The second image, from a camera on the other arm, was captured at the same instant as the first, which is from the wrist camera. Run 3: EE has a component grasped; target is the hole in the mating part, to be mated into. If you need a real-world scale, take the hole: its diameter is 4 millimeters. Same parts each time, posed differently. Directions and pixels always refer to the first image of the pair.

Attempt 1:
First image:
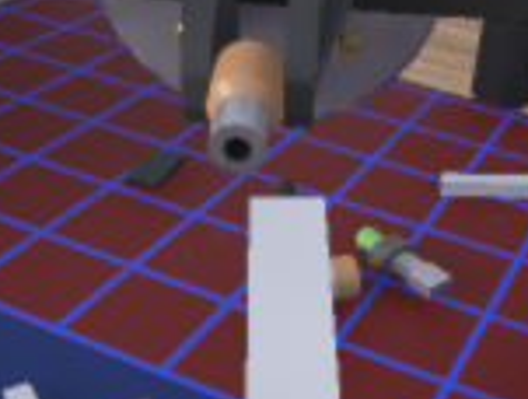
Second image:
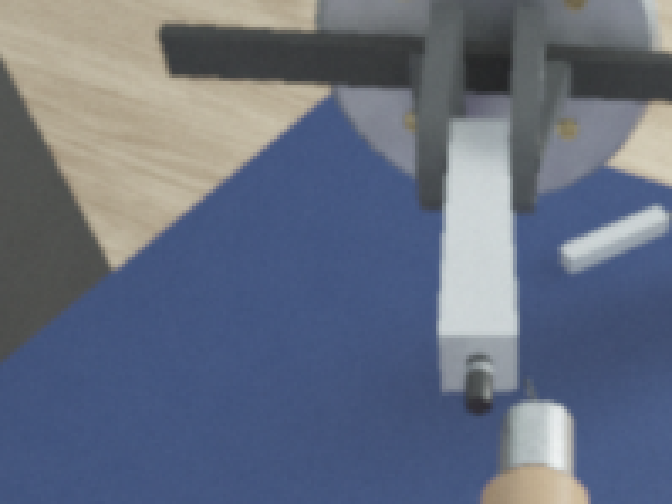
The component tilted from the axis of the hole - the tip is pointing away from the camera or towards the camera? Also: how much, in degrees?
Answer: towards, 2°
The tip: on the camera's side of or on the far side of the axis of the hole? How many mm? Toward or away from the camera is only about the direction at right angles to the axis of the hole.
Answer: far side, 1.8 mm
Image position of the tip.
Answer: (285, 189)

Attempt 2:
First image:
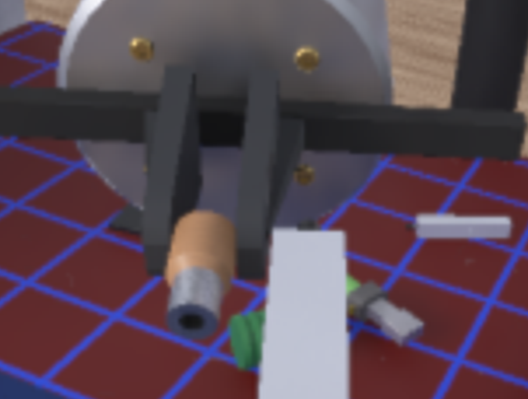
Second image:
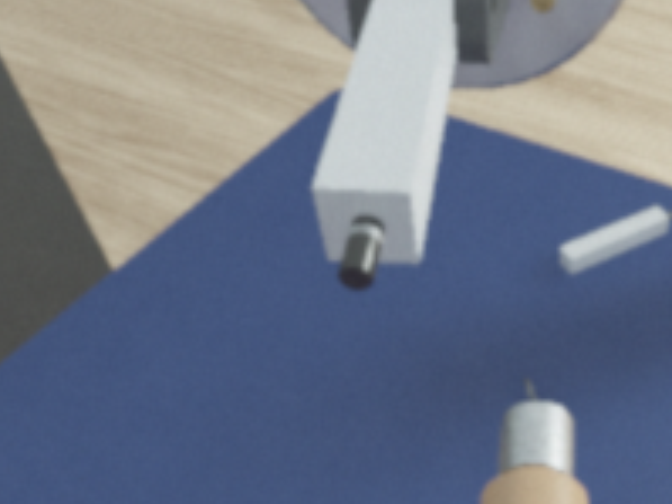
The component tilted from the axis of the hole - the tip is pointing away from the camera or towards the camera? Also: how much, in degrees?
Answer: away, 5°
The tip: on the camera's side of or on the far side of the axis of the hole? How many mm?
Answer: camera's side, 22.9 mm
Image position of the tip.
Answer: (309, 228)

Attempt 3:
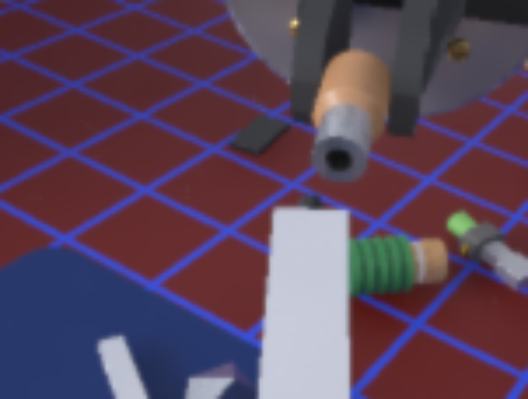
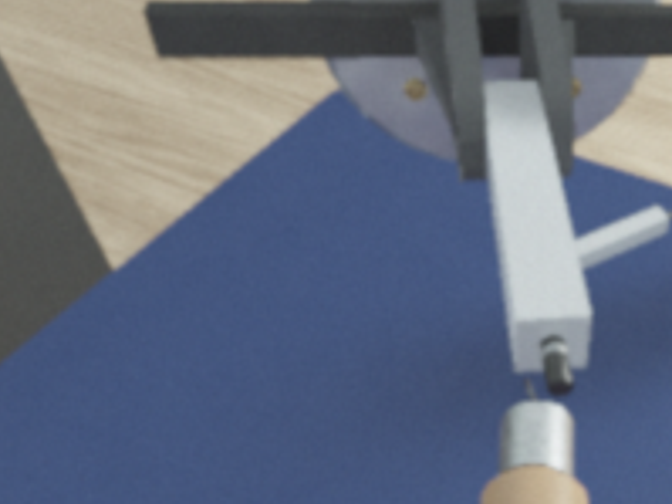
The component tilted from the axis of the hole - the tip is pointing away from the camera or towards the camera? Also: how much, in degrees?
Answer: away, 4°
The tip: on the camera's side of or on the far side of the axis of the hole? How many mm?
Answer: far side, 2.5 mm
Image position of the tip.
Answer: (310, 203)

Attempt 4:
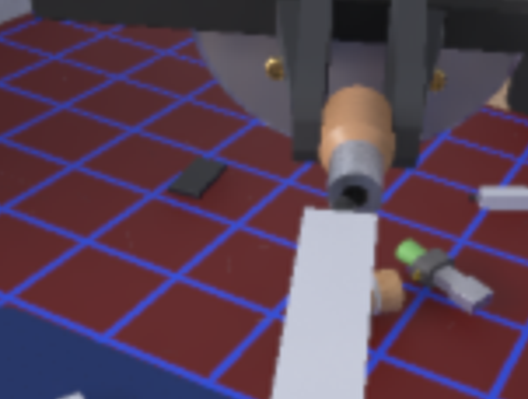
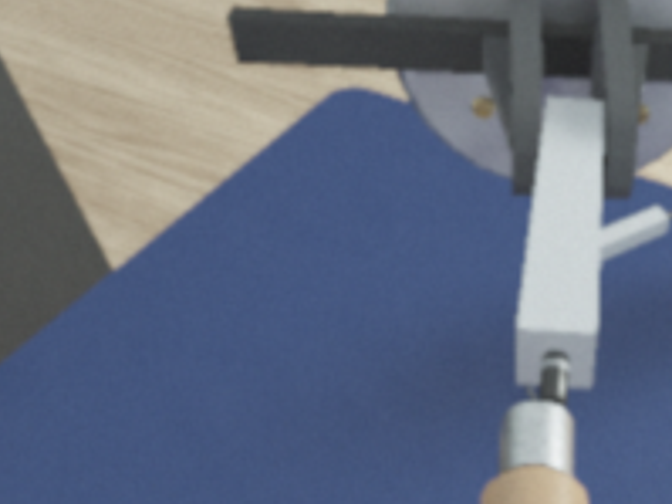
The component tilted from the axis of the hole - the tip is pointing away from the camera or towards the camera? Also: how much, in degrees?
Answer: 0°
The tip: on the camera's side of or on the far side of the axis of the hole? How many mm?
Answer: camera's side, 0.5 mm
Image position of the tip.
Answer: (343, 205)
